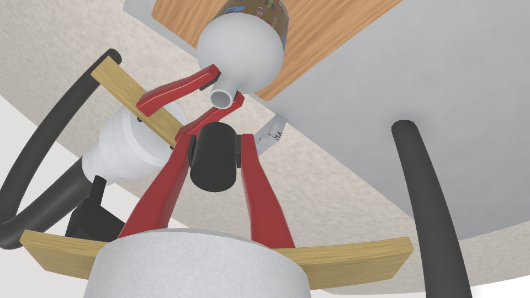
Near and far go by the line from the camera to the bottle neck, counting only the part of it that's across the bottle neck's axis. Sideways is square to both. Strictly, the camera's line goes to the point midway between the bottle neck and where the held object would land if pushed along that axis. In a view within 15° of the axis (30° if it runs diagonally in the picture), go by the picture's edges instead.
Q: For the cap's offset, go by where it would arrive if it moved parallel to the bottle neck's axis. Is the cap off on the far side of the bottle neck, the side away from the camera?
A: Yes
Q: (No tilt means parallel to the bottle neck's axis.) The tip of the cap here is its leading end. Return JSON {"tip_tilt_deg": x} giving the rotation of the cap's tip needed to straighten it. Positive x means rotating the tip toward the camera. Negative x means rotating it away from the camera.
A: {"tip_tilt_deg": 11.4}
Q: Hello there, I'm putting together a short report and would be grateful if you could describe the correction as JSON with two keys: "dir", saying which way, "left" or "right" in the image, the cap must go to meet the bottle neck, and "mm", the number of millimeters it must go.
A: {"dir": "left", "mm": 5.8}
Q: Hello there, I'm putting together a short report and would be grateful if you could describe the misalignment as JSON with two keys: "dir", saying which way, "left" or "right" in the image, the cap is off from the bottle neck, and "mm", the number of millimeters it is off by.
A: {"dir": "right", "mm": 5.8}
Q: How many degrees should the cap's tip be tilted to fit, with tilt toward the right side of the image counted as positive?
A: 6.6°
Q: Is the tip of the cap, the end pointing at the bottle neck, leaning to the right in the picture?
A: No
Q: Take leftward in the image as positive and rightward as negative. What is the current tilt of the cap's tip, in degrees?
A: 6.6°
